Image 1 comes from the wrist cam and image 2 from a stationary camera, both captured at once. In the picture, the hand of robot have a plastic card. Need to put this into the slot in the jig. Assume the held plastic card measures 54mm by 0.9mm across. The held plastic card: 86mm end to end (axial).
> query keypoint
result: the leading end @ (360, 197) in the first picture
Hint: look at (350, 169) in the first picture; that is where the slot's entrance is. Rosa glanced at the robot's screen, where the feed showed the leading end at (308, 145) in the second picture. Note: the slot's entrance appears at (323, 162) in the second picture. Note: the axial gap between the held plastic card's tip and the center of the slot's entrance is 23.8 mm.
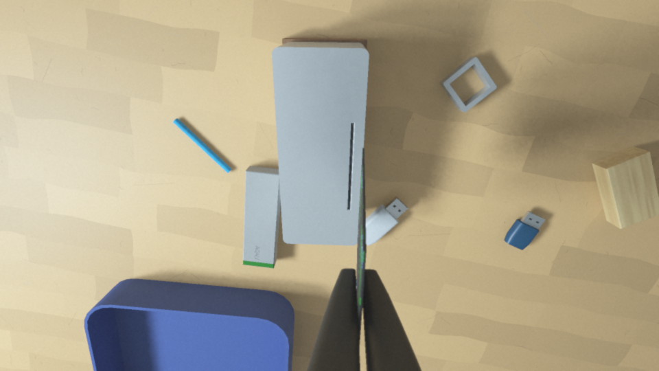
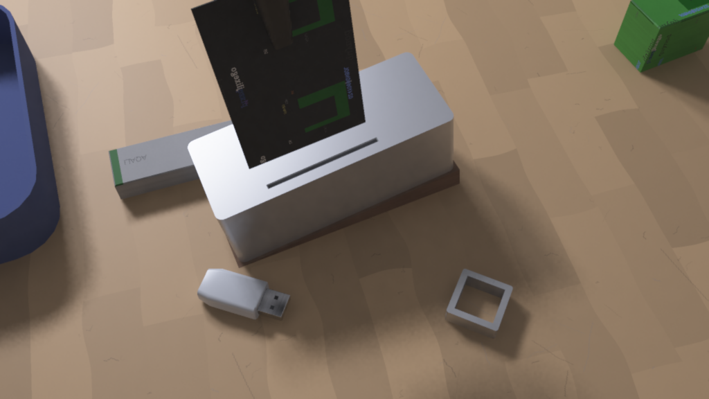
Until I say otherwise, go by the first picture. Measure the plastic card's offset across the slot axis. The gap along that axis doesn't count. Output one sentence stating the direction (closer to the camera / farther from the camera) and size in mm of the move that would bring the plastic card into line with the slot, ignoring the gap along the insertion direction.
Move it 6 mm closer to the camera.

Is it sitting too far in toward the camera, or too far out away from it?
Too far out away from it

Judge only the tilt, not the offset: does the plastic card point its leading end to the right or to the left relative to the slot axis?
Right

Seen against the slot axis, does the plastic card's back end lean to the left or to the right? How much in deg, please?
3° left

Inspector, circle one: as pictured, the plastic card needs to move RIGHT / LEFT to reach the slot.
Left

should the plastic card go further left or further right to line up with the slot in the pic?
further left

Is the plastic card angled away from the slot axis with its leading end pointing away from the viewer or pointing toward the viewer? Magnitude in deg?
2° away

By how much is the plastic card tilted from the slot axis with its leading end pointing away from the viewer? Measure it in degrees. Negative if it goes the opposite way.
2

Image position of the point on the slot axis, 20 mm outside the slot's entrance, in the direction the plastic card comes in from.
(351, 184)

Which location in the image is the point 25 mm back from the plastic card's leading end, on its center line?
(360, 221)

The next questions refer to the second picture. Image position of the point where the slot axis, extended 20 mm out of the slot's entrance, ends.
(316, 137)

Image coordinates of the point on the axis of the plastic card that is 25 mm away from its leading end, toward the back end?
(298, 105)

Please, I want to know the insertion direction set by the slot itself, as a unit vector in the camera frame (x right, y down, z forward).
[0.11, 0.52, 0.84]

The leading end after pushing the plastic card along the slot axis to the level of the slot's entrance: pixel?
(316, 175)

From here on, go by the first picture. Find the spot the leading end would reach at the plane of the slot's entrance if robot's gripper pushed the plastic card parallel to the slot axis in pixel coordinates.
(358, 177)
